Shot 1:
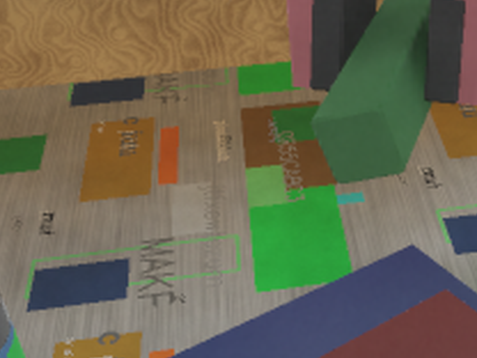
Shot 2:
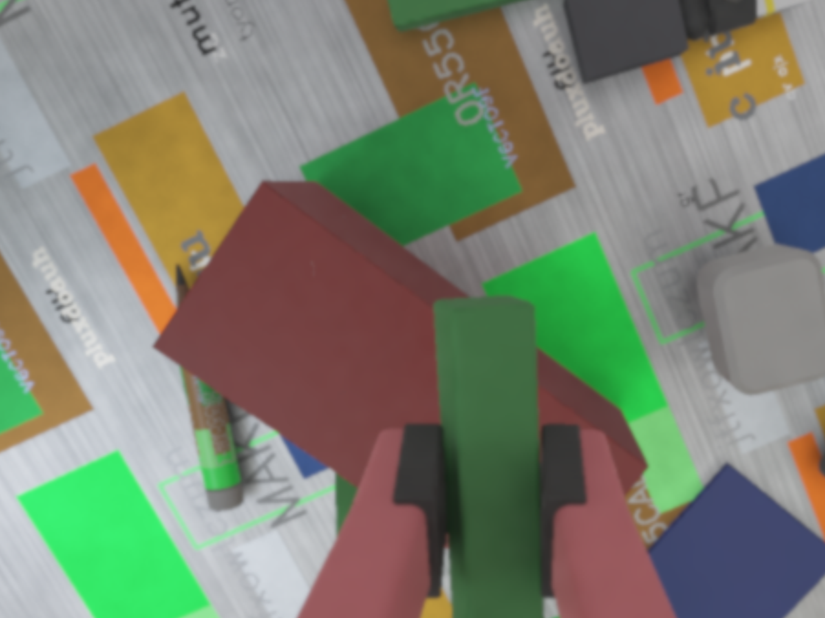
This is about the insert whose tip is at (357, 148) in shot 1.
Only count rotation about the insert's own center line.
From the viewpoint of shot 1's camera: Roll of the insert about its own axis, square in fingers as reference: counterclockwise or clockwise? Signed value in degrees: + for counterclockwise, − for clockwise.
17
